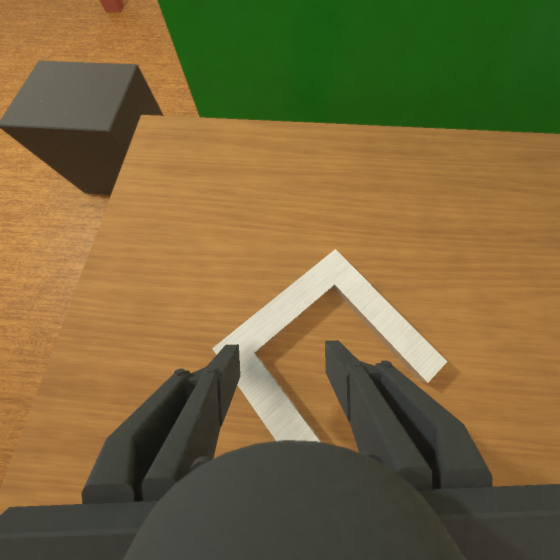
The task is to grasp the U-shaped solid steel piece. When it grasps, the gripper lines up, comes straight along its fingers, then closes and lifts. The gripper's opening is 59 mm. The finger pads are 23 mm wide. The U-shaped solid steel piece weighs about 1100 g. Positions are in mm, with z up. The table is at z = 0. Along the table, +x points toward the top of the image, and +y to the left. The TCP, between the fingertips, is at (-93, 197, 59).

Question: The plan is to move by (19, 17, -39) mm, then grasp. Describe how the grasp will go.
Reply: The fingers miss it, and close on air.

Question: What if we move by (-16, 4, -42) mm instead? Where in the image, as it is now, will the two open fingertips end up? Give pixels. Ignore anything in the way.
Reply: (243, 377) and (312, 374)

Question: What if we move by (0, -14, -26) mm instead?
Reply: (263, 358) and (336, 355)
